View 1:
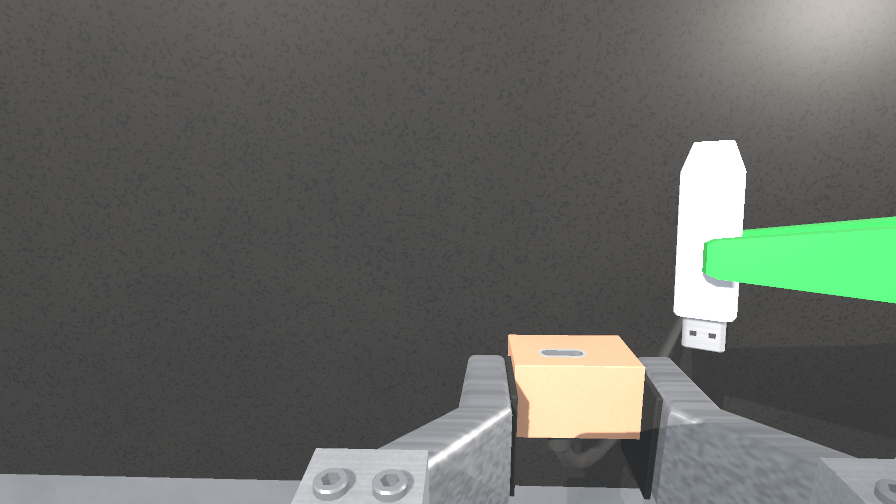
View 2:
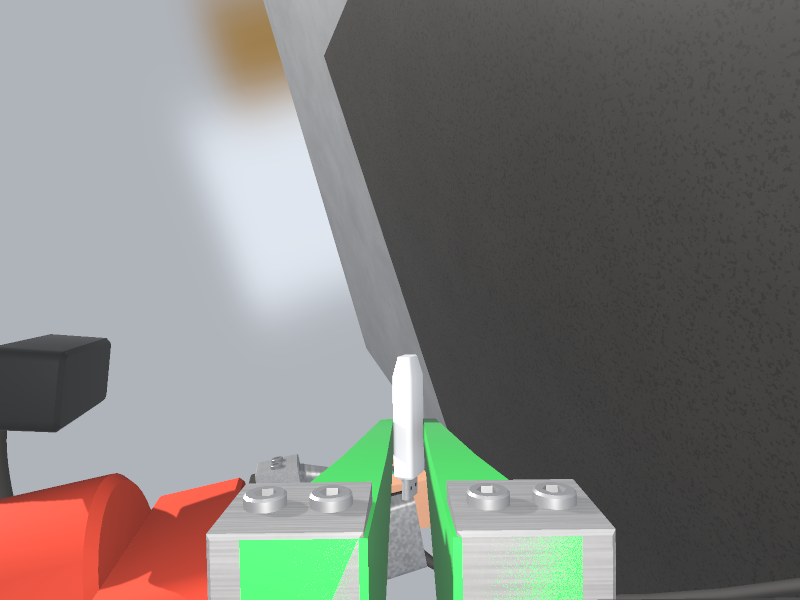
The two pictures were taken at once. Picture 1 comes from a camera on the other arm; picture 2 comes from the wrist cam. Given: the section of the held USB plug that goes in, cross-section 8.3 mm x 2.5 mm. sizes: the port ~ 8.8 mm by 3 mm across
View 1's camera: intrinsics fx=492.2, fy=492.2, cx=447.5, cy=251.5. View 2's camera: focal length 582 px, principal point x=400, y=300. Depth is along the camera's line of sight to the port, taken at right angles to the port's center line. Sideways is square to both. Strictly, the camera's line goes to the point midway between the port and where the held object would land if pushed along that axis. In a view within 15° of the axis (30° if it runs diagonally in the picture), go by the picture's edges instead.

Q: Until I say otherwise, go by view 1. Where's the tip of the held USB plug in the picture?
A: x=702, y=348

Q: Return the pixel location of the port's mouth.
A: x=562, y=353

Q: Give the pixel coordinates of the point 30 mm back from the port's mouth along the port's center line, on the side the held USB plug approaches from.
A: x=568, y=213

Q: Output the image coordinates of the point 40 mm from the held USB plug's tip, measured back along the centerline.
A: x=713, y=158

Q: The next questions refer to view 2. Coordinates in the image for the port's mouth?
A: x=392, y=469

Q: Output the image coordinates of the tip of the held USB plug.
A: x=409, y=496

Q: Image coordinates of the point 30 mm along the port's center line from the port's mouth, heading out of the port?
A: x=383, y=386

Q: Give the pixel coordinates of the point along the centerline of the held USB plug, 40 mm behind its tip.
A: x=407, y=366

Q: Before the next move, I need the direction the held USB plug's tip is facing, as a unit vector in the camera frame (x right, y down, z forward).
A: [0.02, 1.00, 0.03]

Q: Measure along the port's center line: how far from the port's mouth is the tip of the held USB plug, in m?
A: 0.001 m

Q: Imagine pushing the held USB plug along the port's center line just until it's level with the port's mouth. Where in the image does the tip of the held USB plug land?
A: x=410, y=499

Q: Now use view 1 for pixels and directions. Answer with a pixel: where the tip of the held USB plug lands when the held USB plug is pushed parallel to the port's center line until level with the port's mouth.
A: x=702, y=353

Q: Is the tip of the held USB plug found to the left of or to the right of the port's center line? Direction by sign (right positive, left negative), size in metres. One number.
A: 0.028

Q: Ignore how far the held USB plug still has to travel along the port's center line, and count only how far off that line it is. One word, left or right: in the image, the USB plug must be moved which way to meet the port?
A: left

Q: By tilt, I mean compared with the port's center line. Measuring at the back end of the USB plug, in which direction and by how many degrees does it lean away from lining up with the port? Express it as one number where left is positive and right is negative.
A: +1.7°

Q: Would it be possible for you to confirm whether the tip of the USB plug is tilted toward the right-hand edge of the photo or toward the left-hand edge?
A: It is tilted toward the right-hand edge.

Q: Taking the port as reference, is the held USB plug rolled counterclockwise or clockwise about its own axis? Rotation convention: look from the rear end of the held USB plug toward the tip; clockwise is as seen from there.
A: Clockwise

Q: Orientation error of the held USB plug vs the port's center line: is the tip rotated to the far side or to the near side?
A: Near side

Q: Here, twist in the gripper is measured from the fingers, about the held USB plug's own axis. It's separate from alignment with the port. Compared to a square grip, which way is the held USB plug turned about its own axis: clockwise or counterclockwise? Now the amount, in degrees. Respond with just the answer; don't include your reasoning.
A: Clockwise, 23.2°

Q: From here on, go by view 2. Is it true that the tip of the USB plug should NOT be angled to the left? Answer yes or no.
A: yes

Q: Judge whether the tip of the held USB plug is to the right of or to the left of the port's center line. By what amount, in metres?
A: Right, 0.005 m

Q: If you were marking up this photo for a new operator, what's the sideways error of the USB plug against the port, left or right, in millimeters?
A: Right, 5 mm

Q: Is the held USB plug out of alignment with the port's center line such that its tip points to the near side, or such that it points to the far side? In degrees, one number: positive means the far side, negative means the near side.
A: -0.7
